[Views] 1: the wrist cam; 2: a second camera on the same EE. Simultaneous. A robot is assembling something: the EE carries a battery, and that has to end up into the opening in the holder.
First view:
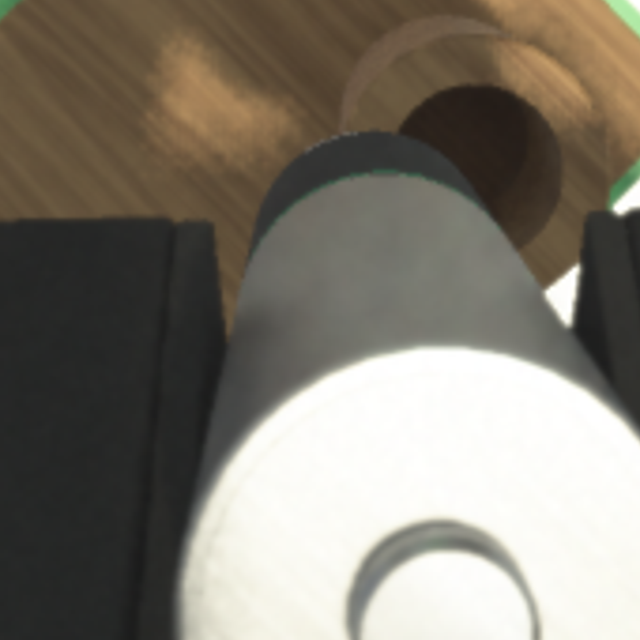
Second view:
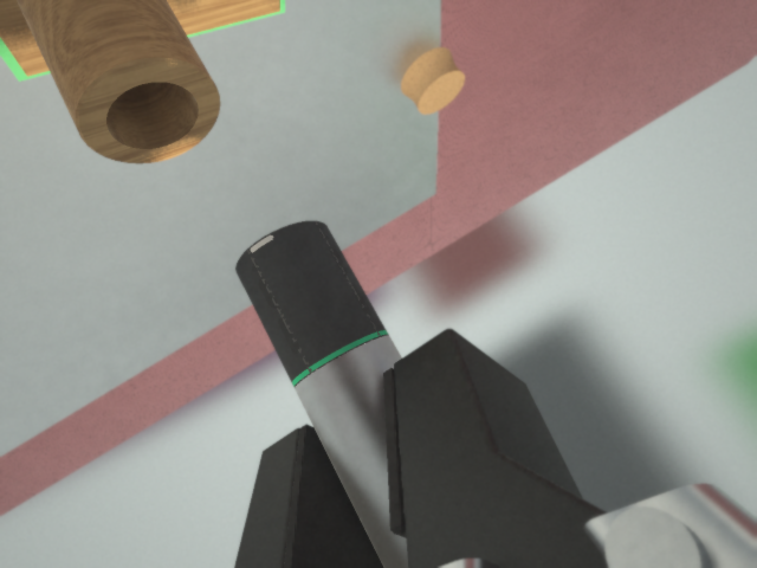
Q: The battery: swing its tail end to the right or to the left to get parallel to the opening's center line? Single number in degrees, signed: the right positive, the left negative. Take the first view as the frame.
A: -1
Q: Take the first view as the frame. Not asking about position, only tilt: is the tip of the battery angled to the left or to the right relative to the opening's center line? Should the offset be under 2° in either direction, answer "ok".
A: ok
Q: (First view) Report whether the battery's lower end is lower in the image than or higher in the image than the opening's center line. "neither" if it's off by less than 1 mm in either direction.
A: neither
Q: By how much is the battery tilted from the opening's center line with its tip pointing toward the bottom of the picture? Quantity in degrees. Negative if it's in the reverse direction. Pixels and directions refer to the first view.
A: 0
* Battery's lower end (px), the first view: (370, 248)
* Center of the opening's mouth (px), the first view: (475, 172)
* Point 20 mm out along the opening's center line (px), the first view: (499, 213)
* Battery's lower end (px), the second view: (282, 248)
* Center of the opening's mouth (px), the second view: (154, 117)
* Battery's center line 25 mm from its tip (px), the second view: (367, 407)
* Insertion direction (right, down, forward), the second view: [-0.51, -0.83, 0.23]
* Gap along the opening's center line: 34 mm
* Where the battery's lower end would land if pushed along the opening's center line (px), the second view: (185, 76)
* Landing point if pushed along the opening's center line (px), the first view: (364, 169)
